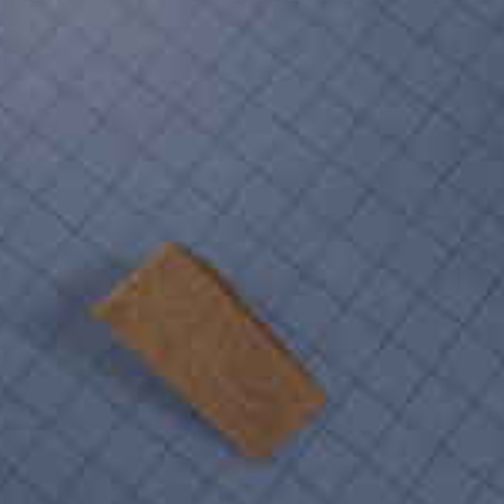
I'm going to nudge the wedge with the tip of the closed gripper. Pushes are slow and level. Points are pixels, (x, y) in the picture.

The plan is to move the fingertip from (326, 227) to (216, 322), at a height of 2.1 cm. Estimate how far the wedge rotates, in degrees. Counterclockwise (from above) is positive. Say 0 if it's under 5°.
0
